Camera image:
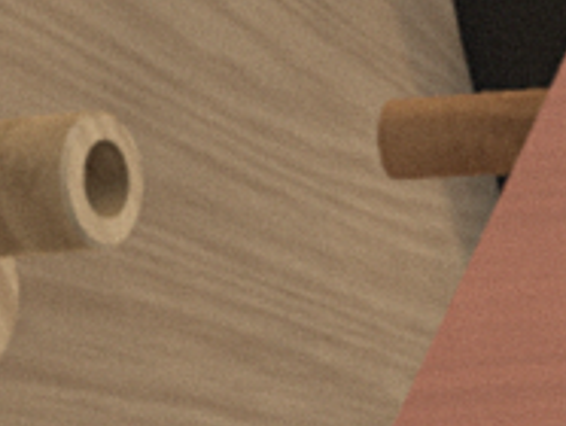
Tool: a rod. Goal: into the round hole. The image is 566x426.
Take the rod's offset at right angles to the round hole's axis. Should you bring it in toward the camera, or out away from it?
Out away from it

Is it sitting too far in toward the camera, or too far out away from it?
Too far in toward the camera

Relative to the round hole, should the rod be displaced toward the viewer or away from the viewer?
Away from the viewer

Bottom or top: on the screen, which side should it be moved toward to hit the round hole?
bottom

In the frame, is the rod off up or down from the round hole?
up
